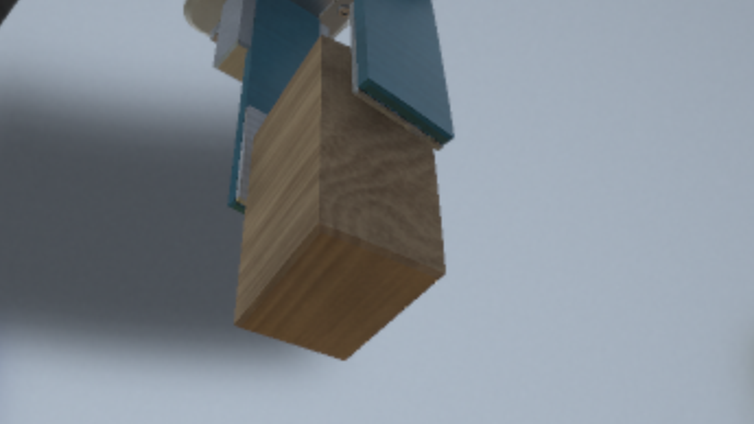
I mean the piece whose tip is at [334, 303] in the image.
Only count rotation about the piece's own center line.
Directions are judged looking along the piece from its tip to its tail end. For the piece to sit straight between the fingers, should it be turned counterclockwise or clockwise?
Clockwise

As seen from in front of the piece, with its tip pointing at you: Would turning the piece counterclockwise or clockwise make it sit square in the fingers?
Clockwise

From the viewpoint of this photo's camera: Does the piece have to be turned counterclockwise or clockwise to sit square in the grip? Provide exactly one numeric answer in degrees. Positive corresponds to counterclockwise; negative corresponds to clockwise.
-10

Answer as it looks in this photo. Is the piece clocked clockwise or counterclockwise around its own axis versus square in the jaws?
Counterclockwise
